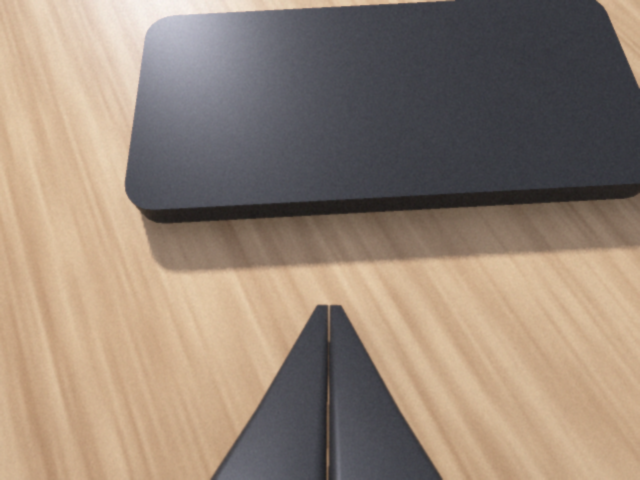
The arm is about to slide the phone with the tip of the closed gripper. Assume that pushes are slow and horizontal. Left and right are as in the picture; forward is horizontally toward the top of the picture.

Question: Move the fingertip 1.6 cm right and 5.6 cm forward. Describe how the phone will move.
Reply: It slides along with almost no turn.
